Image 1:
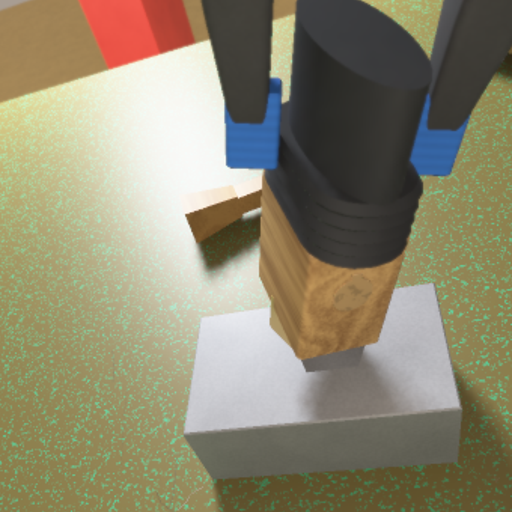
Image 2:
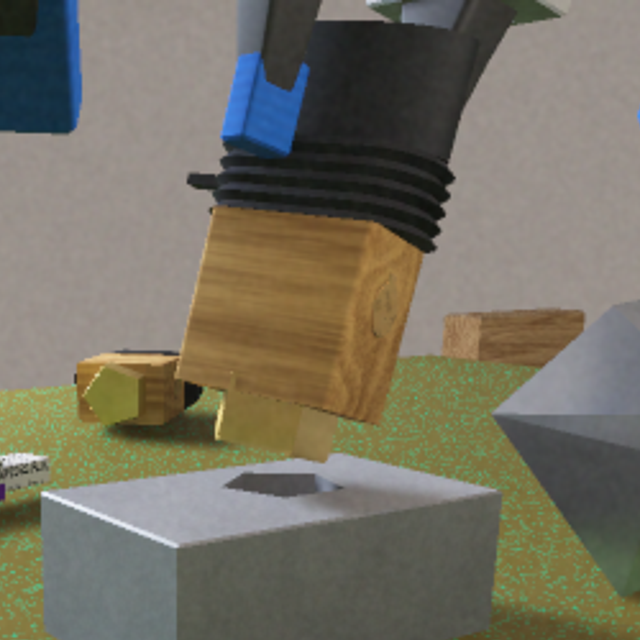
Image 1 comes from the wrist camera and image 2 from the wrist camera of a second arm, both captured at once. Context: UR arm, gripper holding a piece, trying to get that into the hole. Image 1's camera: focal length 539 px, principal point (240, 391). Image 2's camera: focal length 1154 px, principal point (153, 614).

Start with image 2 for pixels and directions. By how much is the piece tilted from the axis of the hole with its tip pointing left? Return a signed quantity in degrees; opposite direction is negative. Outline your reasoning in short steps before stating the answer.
Tip at (264, 450)
50 mm back along its center line: (335, 159)
If it were straight, that would be at (275, 144)
The difference has a component of 62.4 px right
At about 6.07 px/mm, that's 62.4 / 6.07 = 10.3 mm
Its top leans asin(10.3 / 50) = 12° that way, so its tip points left
Answer: 12
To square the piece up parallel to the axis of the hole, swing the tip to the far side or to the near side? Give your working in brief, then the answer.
If it were straight, the piece would be seen about 80° from end-on
It's seen about 90° from end-on
Its top leans 90 - 80 = 10° to the far side, so its tip points to the near side
Answer: Far side
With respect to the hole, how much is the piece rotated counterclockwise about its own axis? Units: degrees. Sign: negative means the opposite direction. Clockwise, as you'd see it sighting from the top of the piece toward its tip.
20
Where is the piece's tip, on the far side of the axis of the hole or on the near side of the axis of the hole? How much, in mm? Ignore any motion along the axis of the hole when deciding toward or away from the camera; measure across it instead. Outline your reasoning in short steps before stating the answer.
Image 2: tip at (264, 450), hole at (281, 483)
Image 1: tip at (311, 328), hole at (330, 342)
Let g be the gap along the axis, d the offset away from image 2's camera, and s the offset to the right in image 2
s ≈ -3.2 mm
In image 2 it looks 5.8 mm out along the axis: 0.98 g + 0.21 d = 5.8
In image 1 it looks -4.1 mm across the axis (right is positive): 0.72 d + 0.7 s = -4.1
Solving: g = 6.5 mm, d = -2.6 mm
Answer: Near side, 2.6 mm
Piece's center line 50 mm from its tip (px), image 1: (340, 148)
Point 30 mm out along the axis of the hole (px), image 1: (312, 257)
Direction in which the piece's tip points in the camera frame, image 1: [0.00, 0.59, 0.81]
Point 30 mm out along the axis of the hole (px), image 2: (288, 311)
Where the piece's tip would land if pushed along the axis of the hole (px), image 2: (263, 486)
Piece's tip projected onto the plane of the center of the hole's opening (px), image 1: (315, 344)
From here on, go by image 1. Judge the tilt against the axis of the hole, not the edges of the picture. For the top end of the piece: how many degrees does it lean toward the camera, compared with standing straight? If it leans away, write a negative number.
+2°
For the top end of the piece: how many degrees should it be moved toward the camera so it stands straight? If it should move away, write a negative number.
-2°
